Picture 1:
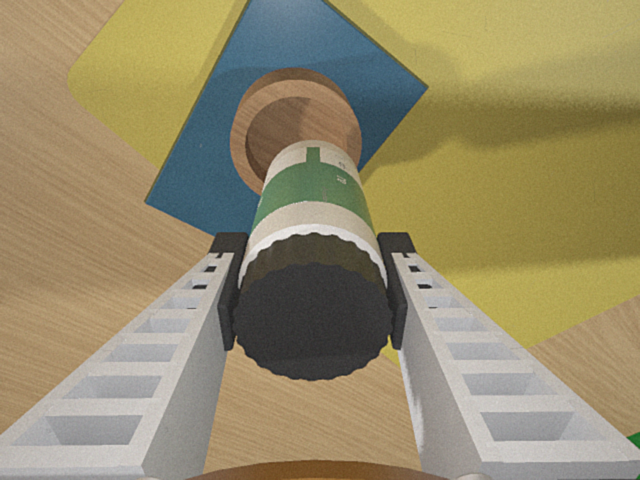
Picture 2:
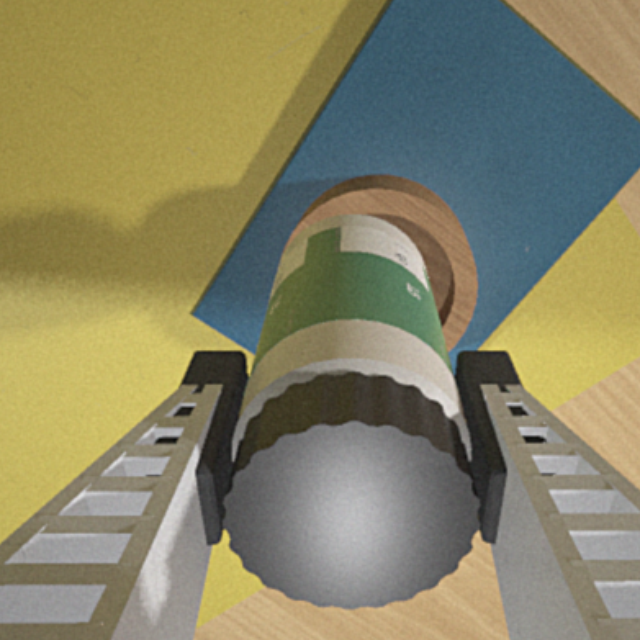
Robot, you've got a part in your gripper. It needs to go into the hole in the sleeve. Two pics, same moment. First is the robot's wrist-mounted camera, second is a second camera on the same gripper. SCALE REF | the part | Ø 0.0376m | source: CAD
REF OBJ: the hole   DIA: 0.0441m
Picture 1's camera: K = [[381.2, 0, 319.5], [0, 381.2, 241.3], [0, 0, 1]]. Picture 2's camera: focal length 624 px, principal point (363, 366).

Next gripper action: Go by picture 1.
Swing the part's back end 3° right and 5° away from the camera, pivoting on its leading end. Shift the part 5.3 mm left and 8.4 mm towards the camera. Then push it straight in.
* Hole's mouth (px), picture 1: (296, 149)
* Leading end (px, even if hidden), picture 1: (312, 184)
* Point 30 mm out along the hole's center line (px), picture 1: (298, 180)
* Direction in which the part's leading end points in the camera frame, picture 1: [-0.02, -0.52, 0.86]
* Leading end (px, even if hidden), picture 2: (351, 284)
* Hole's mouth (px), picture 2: (376, 291)
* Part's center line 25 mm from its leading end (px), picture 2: (351, 331)
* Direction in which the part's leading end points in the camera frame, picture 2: [-0.02, -0.52, 0.86]
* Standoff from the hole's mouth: 17.8 mm
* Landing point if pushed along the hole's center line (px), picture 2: (355, 263)
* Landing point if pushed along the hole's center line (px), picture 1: (310, 165)

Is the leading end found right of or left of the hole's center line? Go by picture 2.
Left

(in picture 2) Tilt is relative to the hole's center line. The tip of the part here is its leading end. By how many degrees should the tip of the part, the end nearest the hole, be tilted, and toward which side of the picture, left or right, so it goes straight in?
4° to the right
